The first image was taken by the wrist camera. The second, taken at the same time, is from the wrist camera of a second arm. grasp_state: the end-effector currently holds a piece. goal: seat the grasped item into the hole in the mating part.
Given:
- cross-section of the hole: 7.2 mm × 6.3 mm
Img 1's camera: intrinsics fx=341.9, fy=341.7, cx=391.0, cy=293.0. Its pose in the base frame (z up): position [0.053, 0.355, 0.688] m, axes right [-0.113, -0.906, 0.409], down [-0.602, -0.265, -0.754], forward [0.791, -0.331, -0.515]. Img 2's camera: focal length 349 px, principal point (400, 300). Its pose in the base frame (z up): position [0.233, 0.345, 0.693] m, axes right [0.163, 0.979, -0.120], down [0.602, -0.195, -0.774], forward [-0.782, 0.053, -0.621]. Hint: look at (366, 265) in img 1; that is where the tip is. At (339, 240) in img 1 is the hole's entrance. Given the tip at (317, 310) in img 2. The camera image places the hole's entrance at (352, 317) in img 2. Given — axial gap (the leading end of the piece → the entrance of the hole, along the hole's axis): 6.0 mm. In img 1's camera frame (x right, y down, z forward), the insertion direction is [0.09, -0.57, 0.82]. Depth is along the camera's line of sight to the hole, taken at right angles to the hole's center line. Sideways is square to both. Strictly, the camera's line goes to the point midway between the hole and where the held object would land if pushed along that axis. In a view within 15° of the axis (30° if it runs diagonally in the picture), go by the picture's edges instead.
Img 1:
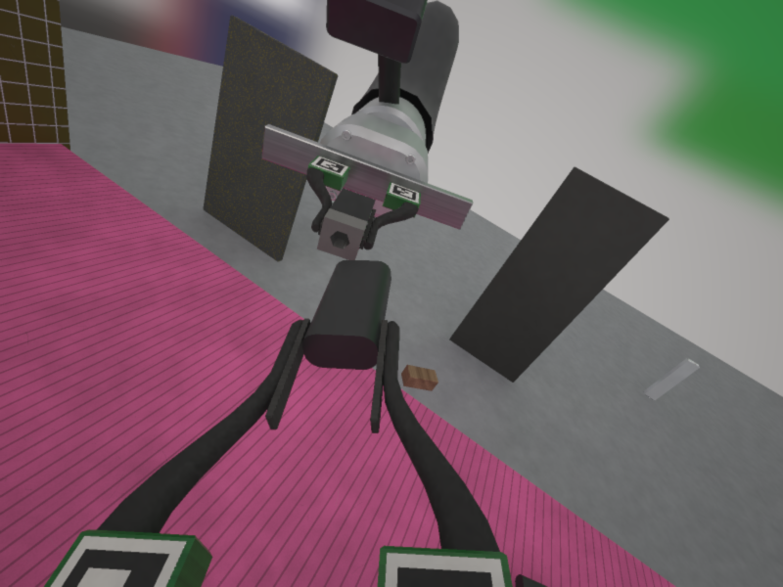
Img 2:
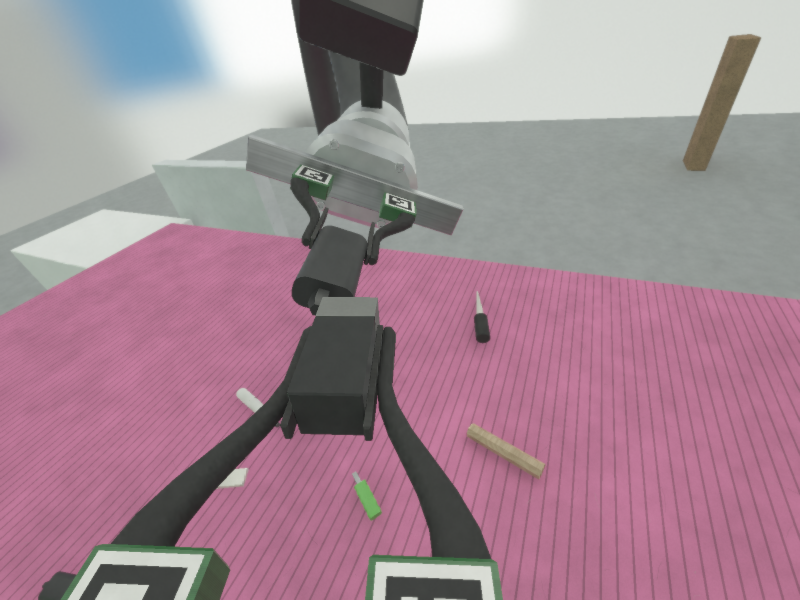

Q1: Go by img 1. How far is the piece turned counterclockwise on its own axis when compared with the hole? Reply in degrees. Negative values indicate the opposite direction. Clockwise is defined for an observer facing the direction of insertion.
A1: 20

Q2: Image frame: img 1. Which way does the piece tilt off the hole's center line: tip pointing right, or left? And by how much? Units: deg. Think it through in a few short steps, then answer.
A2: Tip at (366, 265)
30 mm back along its center line: (349, 321)
If it were straight, that would be at (349, 321)
The difference has a component of 0.0 px left
At about 3.69 px/mm, that's 0.0 / 3.69 = 0.0 mm
Its rear end leans asin(0.0 / 30) = 0° that way
Final answer: 0°

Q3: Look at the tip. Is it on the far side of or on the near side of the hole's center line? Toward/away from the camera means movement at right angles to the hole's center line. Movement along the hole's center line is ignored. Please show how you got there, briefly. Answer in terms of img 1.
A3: Img 1: tip at (366, 265), hole at (339, 240)
Img 2: tip at (317, 310), hole at (352, 317)
Let g be the gap along the axis, d the offset away from img 1's camera, and s the offset to the right in img 1
s ≈ 11.5 mm
In img 1 it looks 3.7 mm out along the axis: 0.49 g + 0.87 d - 0.08 s = 3.7
In img 2 it looks -0.4 mm out along the axis: 0.65 g - 0.72 d - 0.26 s = -0.4
Solving: g = 6.1 mm, d = 1.9 mm
Final answer: Far side

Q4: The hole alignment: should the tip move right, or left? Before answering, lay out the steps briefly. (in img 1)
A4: Tip at (366, 265), hole at (339, 240)
Gap along the axis ≈ 6.0 mm
Pushed straight in, it lands at (368, 256)
Its miss has a component of 32.8 px right
Scale that way ≈ 2.86 px/mm
Offset = 32.8 / 2.86 = 11.5 mm
Final answer: Left

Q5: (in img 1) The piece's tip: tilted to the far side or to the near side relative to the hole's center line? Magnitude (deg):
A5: 0°
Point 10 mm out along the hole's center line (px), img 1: (333, 253)
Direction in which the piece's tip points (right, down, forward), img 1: [0.09, -0.57, 0.82]
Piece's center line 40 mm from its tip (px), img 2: (342, 245)
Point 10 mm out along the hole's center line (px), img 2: (357, 295)
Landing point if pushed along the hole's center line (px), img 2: (312, 324)

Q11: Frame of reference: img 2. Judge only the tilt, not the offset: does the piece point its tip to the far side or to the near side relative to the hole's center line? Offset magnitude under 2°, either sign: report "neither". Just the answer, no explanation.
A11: neither

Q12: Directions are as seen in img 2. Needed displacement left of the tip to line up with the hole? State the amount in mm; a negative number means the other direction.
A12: -9.7
